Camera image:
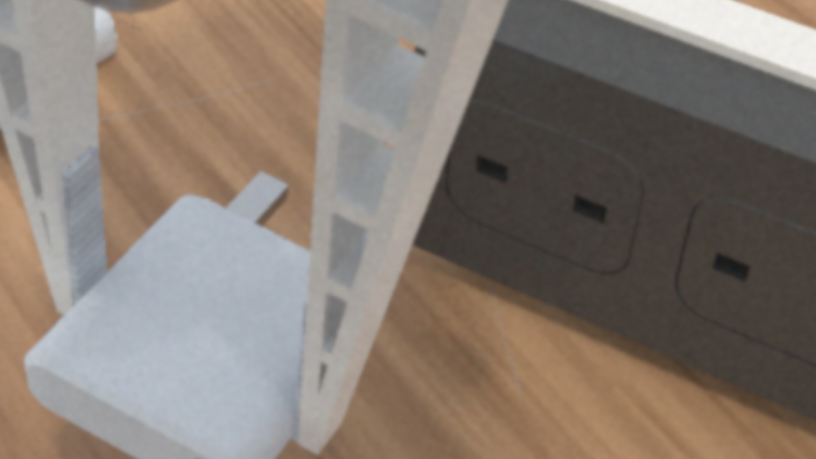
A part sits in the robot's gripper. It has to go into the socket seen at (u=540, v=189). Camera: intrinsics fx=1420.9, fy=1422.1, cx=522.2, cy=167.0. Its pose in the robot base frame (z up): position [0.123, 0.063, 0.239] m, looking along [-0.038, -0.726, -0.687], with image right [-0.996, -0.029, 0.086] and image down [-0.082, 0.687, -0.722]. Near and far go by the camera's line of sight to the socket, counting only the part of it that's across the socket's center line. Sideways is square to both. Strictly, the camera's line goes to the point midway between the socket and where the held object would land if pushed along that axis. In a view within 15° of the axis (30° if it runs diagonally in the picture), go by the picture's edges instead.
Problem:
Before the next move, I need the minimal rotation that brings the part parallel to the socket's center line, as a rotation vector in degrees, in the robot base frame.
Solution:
[0, 0, -1]

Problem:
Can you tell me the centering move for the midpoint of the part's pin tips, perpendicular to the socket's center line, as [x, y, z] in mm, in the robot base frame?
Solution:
[-30.2, 14.0, -1.3]

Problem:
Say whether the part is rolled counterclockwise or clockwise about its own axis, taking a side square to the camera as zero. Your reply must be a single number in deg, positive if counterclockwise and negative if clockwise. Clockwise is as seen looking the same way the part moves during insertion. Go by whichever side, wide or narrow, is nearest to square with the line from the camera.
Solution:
23

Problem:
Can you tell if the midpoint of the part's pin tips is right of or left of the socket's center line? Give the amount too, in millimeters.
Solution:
30.9 mm left

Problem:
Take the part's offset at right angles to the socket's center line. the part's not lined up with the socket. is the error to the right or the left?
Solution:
to the left

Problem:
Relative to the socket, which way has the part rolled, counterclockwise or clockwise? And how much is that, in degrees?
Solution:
5° clockwise

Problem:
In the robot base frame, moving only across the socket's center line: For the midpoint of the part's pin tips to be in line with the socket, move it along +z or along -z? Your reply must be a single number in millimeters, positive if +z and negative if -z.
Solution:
-1.3
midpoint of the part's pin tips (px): (323,207)
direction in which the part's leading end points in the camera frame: [0.44, -0.59, 0.68]
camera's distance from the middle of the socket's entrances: 28.6 cm
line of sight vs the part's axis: 54°
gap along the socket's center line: 27.9 mm
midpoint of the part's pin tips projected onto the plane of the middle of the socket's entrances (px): (396,125)
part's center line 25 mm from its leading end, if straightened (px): (249,291)
